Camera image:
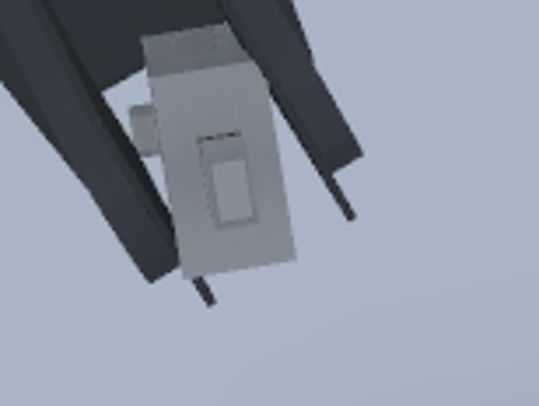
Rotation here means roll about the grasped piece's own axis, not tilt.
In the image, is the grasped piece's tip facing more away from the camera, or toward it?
toward
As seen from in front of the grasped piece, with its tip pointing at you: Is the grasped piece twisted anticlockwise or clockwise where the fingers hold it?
clockwise
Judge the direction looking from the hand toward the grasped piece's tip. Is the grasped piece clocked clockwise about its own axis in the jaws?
no
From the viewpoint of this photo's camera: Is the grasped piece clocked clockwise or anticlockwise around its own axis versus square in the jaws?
clockwise
